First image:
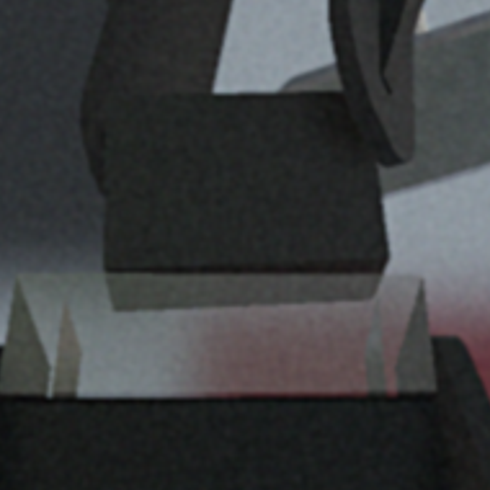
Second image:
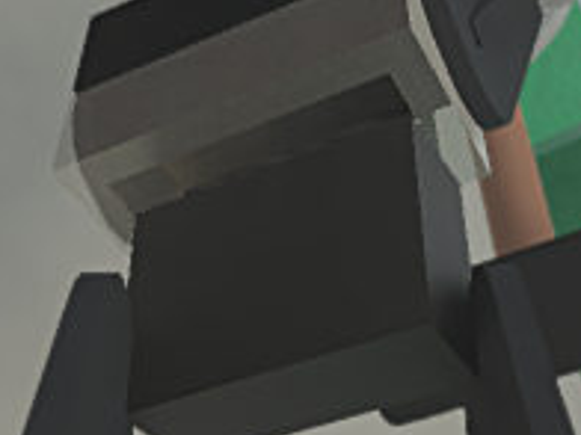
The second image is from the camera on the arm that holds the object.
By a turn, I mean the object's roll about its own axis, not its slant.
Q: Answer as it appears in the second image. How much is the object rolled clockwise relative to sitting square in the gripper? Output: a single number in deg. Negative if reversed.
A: -29
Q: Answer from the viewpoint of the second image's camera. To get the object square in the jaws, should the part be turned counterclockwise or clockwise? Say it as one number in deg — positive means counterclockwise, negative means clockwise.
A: -29
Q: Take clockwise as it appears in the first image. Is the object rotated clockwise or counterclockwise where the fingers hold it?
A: Clockwise
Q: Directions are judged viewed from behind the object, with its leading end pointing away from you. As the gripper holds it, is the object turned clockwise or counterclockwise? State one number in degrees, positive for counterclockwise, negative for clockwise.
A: 29
